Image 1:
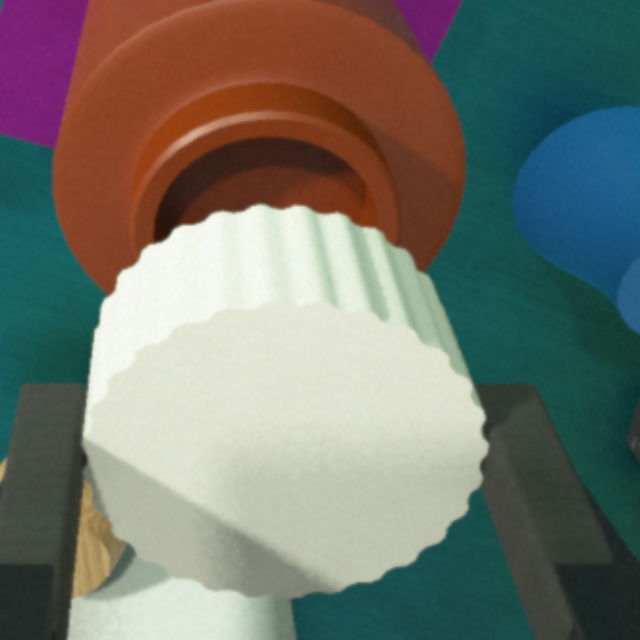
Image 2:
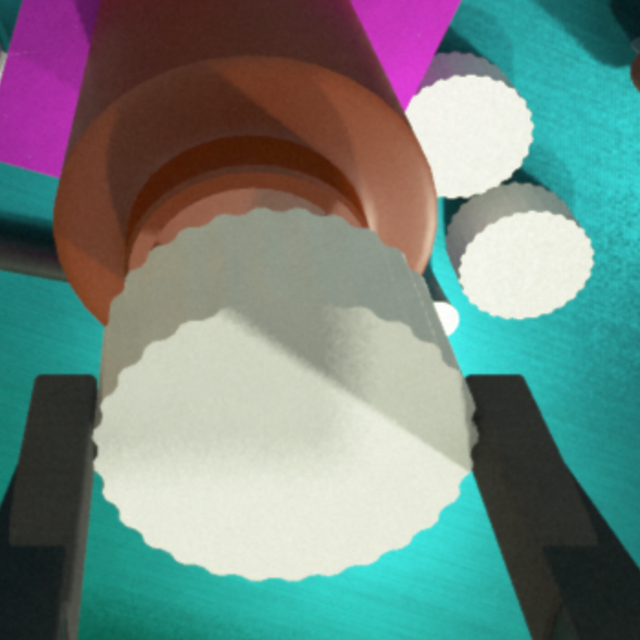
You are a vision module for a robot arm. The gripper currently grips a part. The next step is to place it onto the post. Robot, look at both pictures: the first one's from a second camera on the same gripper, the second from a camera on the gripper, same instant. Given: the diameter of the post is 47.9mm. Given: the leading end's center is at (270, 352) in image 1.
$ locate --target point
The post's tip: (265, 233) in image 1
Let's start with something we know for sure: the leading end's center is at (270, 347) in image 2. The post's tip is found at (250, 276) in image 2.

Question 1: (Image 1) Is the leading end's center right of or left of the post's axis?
left
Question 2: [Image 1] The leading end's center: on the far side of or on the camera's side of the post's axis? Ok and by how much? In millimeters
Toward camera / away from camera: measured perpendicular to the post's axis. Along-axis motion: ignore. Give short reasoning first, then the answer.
Image 1: leading end at (270, 352), post at (265, 233)
Image 2: leading end at (270, 347), post at (250, 276)
Let g be the gap along the axis, d the offset away from image 1's camera, and s the offset to the right in image 1
s ≈ -2.0 mm
In image 1 it looks 17.4 mm out along the axis: 0.61 g + 0.79 d + 0.01 s = 17.4
In image 2 it looks 11.1 mm out along the axis: 0.64 g - 0.76 d + 0.02 s = 11.1
Solving: g = 22.7 mm, d = 4.5 mm
Final answer: far side, 4.5 mm
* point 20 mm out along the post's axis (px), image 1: (278, 315)
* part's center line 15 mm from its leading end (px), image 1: (280, 433)
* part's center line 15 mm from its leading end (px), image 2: (281, 424)
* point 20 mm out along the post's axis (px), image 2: (259, 357)
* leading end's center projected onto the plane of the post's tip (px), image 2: (258, 255)
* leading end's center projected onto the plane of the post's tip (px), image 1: (257, 256)
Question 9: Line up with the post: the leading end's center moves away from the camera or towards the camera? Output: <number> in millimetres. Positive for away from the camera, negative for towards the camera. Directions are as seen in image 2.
4.6
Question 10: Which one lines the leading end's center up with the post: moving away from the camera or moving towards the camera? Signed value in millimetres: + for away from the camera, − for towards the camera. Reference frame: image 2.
4.6
